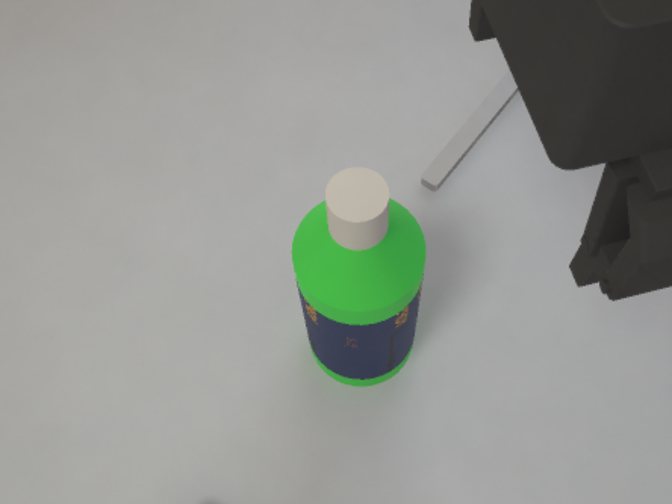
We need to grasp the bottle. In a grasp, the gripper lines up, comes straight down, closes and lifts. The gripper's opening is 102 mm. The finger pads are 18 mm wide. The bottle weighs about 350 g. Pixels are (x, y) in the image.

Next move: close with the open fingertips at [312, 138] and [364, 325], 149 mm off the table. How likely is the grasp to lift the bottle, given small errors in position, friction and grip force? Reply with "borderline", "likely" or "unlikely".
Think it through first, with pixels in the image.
Way in: clear.
The fingers overlap it by 27 mm from their tips.
Width at the pads: 27 mm
Once gripped, the pads press on it about 5° from head-on.
Weight: about 350 g
Center of mass: [360, 291], 8 mm horizontally from the middle of where it's gripped
The pads can hold that.
Answer: likely
